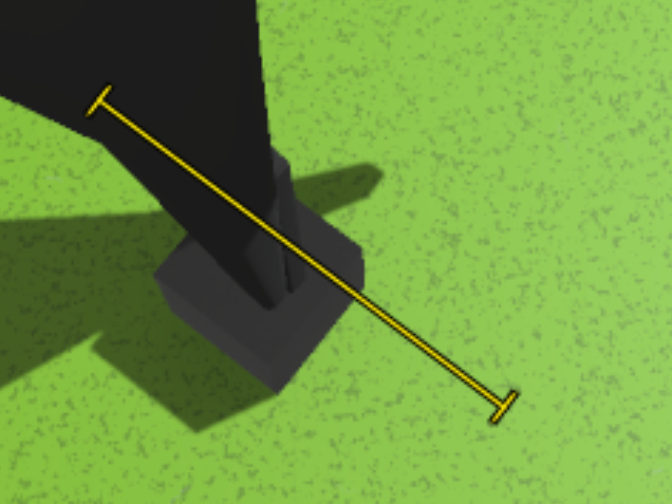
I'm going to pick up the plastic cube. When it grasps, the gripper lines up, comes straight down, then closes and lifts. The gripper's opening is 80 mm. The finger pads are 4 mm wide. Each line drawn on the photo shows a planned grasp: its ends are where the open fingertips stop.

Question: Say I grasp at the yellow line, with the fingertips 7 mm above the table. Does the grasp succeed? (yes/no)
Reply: yes
